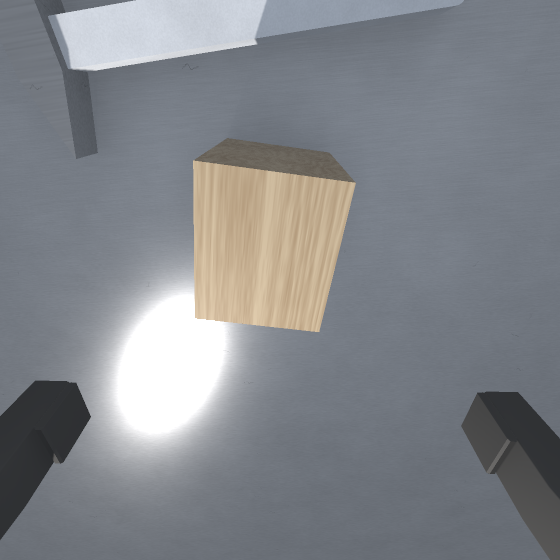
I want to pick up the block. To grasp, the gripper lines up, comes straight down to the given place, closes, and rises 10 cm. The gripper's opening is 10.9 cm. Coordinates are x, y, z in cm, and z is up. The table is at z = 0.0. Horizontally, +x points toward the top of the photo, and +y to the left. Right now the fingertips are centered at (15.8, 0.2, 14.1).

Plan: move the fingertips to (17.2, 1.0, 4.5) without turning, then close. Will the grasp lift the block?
Yes

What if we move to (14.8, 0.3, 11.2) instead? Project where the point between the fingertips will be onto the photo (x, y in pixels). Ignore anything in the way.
(274, 358)

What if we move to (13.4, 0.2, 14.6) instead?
(276, 469)

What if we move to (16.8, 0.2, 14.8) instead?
(275, 401)

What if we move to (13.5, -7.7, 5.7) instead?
(423, 304)
